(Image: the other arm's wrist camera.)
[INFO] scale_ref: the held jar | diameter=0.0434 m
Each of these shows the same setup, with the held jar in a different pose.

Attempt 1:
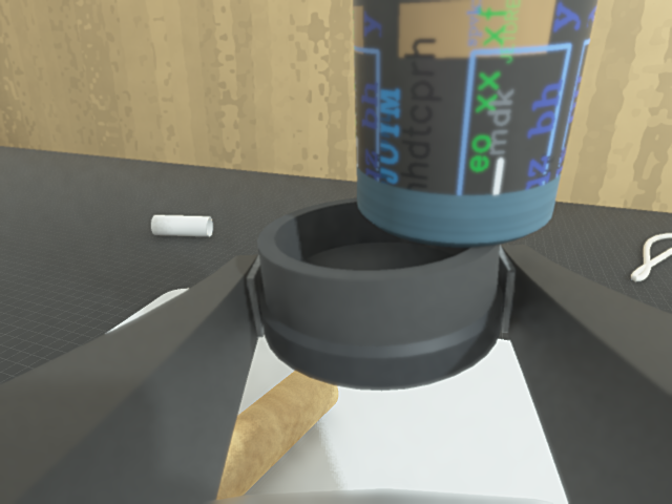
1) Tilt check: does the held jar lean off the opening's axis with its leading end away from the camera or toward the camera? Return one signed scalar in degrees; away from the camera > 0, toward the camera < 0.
6

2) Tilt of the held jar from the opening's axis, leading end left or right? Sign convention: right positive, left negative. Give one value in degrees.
-3

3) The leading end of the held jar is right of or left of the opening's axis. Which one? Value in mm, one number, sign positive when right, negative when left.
17.0

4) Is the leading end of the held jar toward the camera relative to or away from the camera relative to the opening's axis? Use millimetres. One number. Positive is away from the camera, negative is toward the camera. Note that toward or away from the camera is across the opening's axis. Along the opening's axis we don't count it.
6.7

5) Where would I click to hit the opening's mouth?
(375, 227)

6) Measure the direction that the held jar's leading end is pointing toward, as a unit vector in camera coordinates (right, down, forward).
[0.04, 0.87, 0.49]

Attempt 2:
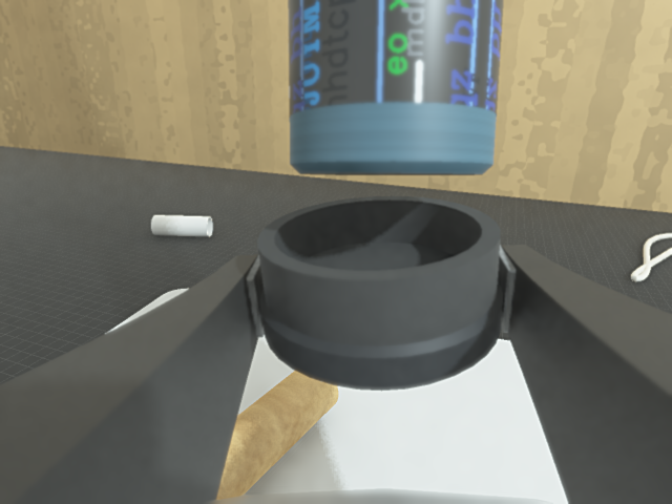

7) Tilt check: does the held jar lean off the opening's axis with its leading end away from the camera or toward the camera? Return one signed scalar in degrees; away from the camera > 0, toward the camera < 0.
-13

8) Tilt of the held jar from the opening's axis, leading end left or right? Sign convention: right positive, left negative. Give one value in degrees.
-3

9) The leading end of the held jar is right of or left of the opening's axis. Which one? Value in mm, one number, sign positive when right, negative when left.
3.3

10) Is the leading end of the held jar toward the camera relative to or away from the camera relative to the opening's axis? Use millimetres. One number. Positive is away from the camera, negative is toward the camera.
1.1

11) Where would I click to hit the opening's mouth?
(375, 227)

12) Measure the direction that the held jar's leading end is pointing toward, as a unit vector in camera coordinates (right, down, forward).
[-0.01, 0.99, 0.16]

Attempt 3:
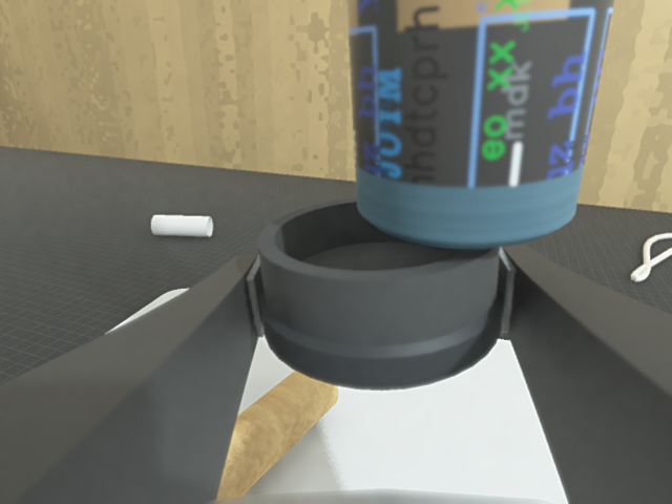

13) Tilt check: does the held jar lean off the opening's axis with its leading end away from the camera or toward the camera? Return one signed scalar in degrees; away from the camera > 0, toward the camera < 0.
4

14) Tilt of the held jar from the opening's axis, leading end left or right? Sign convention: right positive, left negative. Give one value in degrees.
-1

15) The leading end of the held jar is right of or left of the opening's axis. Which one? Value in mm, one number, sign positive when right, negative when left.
18.2

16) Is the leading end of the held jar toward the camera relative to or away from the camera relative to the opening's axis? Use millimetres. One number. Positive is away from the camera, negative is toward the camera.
-2.7

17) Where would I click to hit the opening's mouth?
(375, 227)

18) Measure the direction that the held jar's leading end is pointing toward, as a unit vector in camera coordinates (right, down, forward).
[0.07, 0.90, 0.44]
